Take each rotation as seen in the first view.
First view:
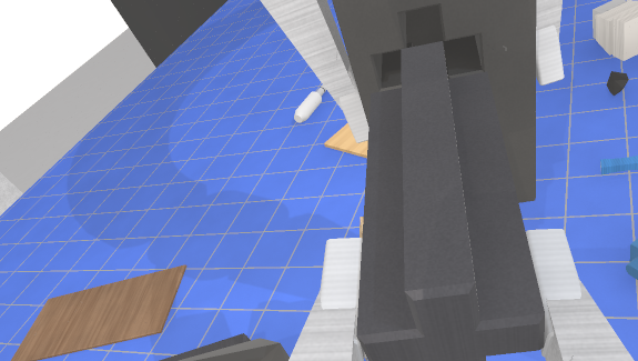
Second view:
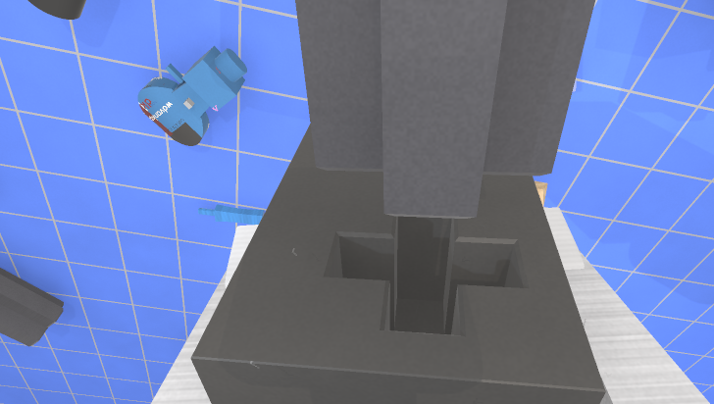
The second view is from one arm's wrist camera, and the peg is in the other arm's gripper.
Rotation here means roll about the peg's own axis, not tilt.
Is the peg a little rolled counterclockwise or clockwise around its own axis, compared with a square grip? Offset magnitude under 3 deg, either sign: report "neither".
Counterclockwise
